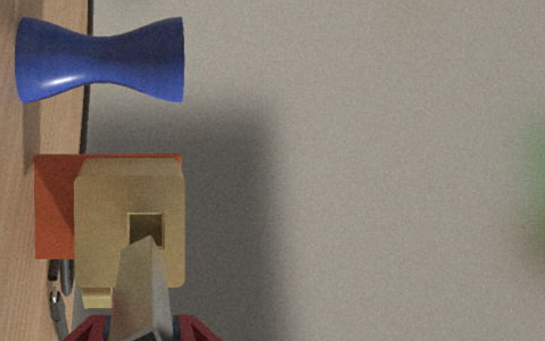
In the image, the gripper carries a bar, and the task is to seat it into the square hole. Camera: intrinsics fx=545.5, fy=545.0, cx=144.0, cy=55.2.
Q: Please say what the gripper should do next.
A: Swing the bar's back end 7 degrees to the far side, pivoting on its leading end. Turn it 25 degrees clockwise, as seen from its back end. Shift the bar 1 mm right and 4 mm to the near side. Then slide it straight in.
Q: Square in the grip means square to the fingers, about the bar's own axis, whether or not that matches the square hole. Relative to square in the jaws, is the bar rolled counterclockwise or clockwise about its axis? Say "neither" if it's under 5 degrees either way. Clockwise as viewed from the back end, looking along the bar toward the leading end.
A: counterclockwise
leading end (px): (143, 257)
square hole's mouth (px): (145, 231)
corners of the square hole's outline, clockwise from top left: (129, 215), (162, 215), (162, 247), (129, 247)
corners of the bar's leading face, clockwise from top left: (120, 249), (151, 234), (166, 266), (134, 281)
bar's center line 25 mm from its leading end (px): (142, 277)
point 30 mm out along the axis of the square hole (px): (146, 258)
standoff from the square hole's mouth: 21 mm
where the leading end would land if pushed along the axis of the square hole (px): (142, 239)
